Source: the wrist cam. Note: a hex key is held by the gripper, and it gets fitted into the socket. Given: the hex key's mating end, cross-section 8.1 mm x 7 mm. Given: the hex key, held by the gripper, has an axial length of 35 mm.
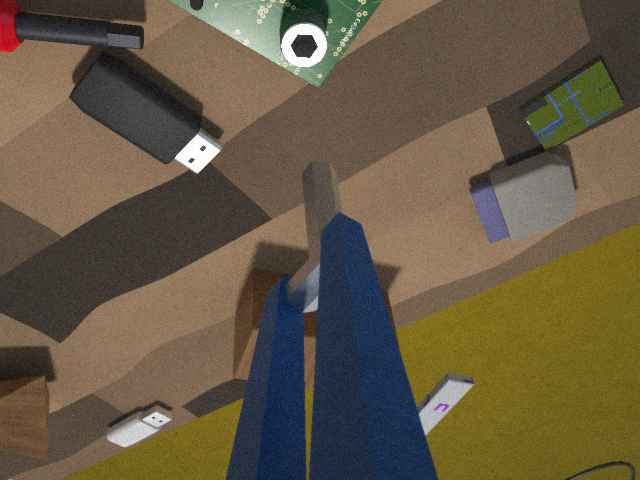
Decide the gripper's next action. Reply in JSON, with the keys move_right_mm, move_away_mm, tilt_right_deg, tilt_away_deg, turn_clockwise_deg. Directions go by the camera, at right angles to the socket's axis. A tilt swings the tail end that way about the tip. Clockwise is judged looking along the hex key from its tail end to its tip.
{"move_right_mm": 0.2, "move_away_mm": 0.1, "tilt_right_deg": 0, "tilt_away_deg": 0, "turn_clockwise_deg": 0}
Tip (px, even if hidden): [319, 172]
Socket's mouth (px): [304, 46]
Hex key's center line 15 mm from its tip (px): [324, 214]

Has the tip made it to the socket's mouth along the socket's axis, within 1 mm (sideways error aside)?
No
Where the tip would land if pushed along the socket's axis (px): [303, 45]
